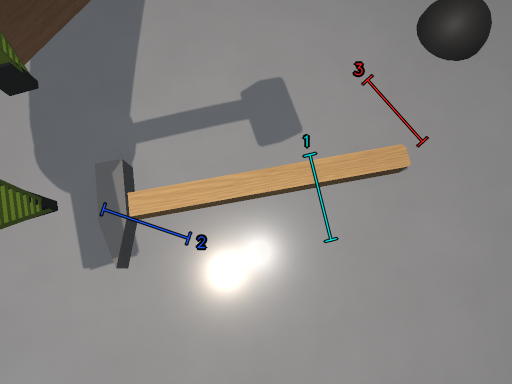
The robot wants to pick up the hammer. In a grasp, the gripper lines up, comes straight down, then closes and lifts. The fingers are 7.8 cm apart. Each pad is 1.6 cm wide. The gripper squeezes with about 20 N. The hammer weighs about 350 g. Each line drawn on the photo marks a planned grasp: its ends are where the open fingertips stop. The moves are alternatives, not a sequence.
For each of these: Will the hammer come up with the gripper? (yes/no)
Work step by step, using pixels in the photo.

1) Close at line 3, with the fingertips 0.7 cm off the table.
Open fingertips: (367, 79) and (422, 141)
Way in: clear.
Between the pads: nothing. They close 1.4 cm to the side of it.
Answer: no

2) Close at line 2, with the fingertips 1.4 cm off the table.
Open fingertips: (103, 209) and (188, 238)
Way in: a finger hits the hammer at (101, 197).
Answer: no
